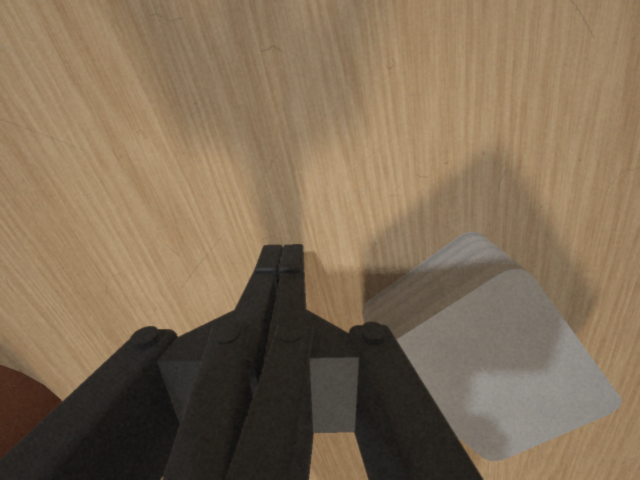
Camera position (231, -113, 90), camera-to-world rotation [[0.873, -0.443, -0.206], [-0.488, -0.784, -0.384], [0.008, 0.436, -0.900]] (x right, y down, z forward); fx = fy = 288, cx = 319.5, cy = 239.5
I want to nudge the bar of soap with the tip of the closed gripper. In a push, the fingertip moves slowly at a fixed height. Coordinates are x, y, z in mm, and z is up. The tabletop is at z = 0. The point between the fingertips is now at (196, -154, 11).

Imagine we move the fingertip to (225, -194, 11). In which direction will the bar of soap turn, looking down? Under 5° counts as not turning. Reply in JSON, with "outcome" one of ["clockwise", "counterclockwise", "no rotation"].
{"outcome": "no rotation"}

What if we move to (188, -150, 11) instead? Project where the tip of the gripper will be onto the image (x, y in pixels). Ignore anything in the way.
(259, 280)

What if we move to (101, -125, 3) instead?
(36, 314)

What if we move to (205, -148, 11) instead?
(300, 252)

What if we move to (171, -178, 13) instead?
(261, 356)
